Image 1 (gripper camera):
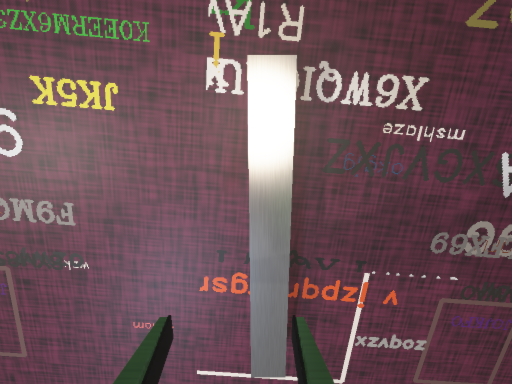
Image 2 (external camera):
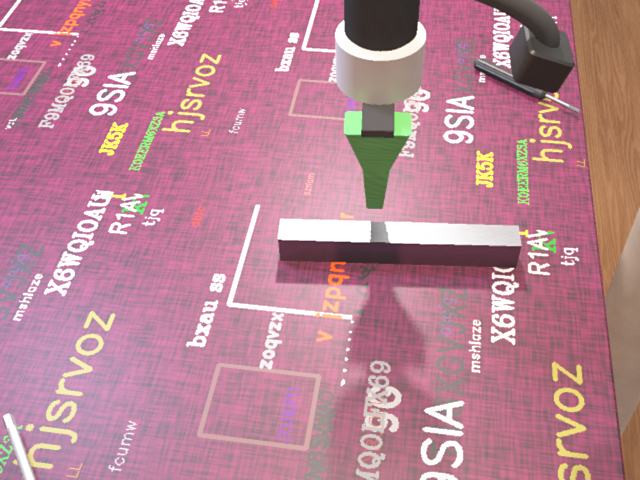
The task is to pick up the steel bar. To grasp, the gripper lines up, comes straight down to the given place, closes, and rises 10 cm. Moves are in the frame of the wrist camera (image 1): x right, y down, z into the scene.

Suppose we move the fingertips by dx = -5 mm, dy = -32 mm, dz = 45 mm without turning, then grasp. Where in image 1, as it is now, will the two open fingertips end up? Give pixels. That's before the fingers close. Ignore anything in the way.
(185, 234) and (273, 234)

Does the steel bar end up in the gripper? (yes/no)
no
